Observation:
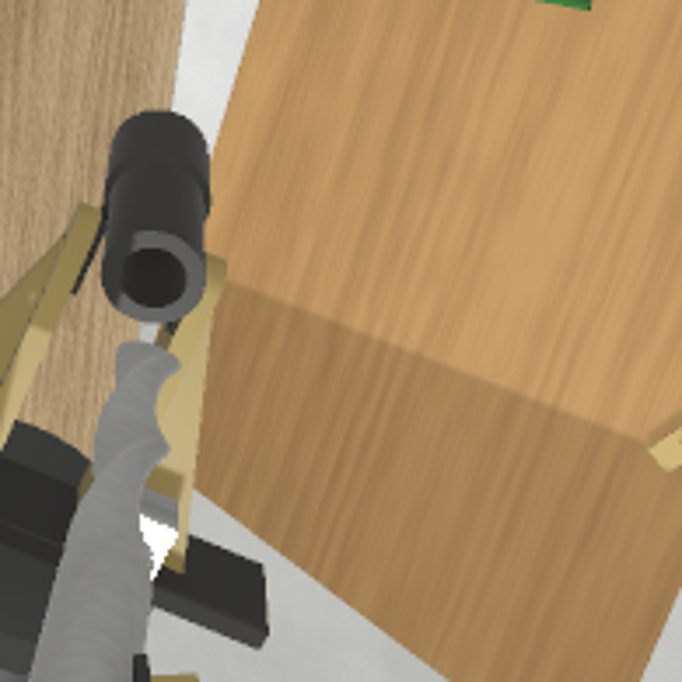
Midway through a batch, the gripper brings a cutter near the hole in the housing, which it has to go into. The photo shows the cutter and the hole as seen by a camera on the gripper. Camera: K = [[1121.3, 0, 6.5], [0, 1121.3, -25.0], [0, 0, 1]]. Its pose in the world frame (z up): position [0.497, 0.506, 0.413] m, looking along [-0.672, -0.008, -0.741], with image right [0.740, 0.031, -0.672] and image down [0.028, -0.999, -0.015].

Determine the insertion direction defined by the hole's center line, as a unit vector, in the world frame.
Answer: [-0.53, 0.28, -0.80]
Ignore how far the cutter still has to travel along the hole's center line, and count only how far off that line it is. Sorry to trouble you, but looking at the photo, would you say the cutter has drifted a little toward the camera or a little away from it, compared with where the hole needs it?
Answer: away
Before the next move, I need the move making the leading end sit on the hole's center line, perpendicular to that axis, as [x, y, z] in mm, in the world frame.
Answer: [0.7, 3.9, 1.0]
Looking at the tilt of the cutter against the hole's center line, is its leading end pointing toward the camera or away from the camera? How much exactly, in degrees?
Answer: away, 11°
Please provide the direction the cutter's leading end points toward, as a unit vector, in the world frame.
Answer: [-0.50, 0.09, -0.86]
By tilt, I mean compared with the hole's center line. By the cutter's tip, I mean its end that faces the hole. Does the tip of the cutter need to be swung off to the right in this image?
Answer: No.
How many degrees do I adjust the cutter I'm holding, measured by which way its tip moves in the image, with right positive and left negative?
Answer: -4°
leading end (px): (149, 357)
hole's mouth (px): (152, 278)
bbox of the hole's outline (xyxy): [118, 247, 187, 308]
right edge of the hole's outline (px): (187, 281)
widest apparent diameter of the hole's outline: 69 px
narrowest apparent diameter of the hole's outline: 60 px
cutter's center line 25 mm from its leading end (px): (134, 429)
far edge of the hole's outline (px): (151, 307)
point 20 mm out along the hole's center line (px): (149, 343)
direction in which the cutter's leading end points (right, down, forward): [0.21, -0.09, 0.97]
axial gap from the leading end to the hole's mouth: 18.0 mm
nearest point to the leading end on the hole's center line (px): (149, 336)
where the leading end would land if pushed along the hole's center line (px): (152, 297)
